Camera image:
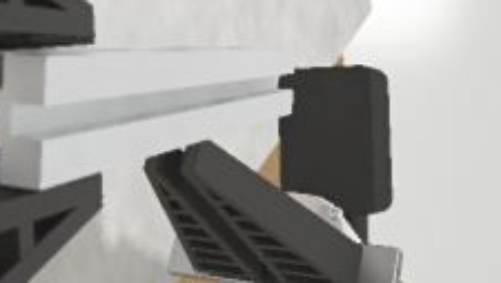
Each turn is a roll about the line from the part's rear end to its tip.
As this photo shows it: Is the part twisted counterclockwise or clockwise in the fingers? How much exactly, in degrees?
clockwise, 7°
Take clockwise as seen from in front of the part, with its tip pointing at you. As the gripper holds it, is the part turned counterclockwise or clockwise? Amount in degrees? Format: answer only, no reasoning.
counterclockwise, 7°
